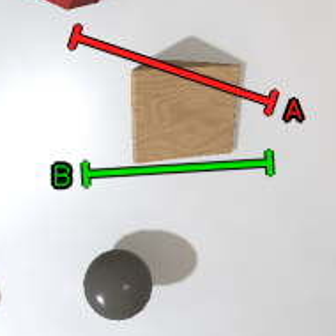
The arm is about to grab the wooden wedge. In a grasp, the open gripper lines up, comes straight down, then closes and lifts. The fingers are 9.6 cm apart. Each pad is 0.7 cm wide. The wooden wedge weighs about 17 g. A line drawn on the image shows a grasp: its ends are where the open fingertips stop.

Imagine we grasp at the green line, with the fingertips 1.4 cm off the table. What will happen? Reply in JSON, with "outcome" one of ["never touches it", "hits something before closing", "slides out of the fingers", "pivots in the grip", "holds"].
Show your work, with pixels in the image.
Open fingertips: (85, 174) and (269, 162)
Way in: clear.
Between the pads: nothing. They close 0.1 cm to the side of it.
Answer: {"outcome": "never touches it"}
